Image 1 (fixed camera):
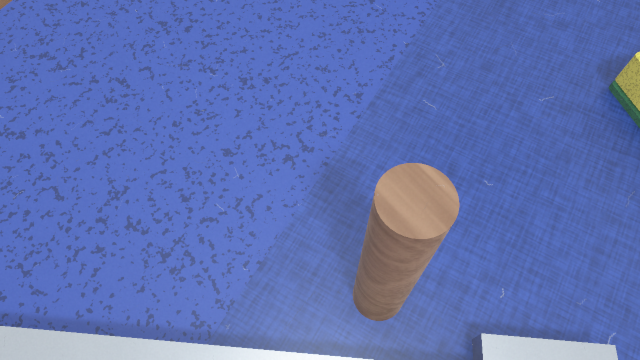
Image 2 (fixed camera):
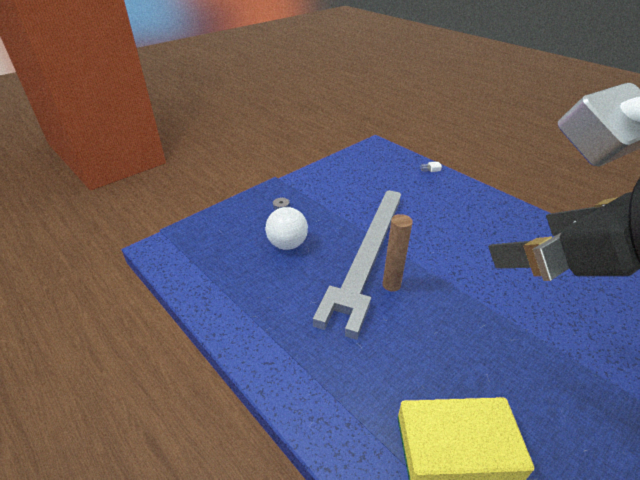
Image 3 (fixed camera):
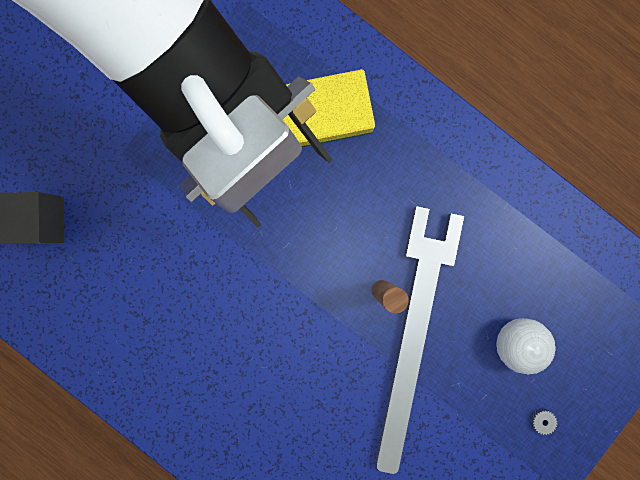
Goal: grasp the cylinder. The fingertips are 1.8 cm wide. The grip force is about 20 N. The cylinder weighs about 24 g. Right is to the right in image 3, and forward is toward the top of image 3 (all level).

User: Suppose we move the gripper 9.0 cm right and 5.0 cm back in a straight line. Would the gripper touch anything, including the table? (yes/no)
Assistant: no
